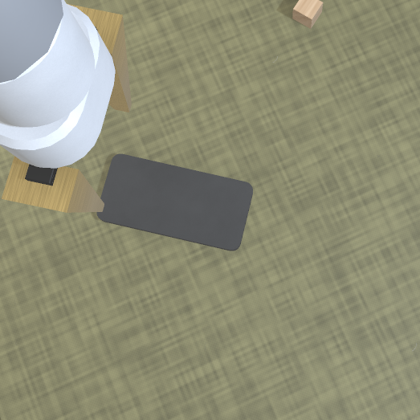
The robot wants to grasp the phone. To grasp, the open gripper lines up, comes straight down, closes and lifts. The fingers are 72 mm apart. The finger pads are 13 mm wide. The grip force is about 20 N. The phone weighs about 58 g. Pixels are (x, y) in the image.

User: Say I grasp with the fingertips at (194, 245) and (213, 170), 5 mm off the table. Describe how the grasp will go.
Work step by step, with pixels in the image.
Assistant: Way in: clear.
The fingers overlap it by 3 mm from their tips.
Width at the pads: 64 mm
Once gripped, the pads press on it head-on.
Weight: about 58 g
Center of mass: (175, 201), 27 mm horizontally from the middle of where it's gripped
The pads can hold that.
Answer: It's held firmly, and lifts cleanly.
